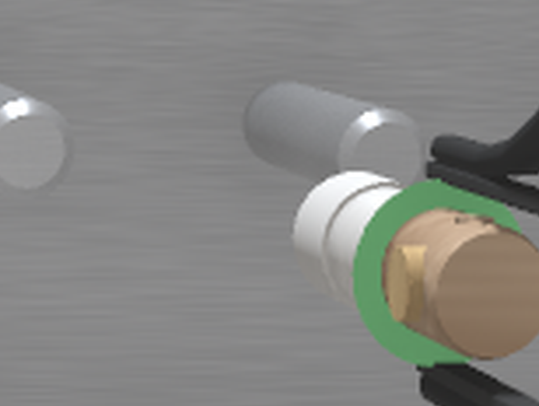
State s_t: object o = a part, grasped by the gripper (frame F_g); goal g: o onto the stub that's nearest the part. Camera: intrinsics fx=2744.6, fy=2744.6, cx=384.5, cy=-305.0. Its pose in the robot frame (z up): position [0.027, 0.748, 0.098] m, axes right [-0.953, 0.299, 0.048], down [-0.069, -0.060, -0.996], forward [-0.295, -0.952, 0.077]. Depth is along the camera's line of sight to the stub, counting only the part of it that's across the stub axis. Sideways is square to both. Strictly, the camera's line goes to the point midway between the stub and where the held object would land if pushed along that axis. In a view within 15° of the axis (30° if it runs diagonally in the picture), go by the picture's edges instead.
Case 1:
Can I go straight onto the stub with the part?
Not yet. Shift the part 11.4 mm up in the image and 2.6 mm away from the camera. Then slide it straight on.
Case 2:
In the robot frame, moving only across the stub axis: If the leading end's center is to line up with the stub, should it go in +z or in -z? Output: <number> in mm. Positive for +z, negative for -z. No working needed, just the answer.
9.9
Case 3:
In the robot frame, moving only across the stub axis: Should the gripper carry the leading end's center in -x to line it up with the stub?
Yes
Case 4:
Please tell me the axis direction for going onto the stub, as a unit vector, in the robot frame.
[0.00, -1.00, 0.00]
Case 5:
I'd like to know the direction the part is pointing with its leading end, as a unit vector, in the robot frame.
[0.00, -1.00, -0.01]
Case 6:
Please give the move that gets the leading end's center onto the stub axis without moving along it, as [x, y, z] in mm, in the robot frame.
[-6.2, 0.0, 9.9]
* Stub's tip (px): (387, 158)
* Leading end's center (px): (354, 236)
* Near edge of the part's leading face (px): (297, 214)
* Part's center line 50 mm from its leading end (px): (477, 287)
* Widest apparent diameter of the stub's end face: 72 px
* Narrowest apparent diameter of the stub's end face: 67 px
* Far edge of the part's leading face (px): (411, 258)
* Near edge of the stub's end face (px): (356, 146)
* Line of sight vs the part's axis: 18°
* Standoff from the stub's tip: 6.4 mm
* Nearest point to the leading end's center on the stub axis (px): (401, 163)
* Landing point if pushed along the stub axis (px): (340, 230)
